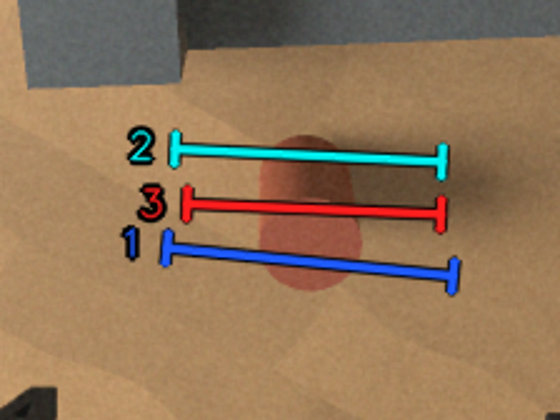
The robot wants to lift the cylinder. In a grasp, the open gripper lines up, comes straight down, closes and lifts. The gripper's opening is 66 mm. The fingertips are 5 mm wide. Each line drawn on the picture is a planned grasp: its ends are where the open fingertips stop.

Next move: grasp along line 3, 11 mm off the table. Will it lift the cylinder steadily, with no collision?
Yes.
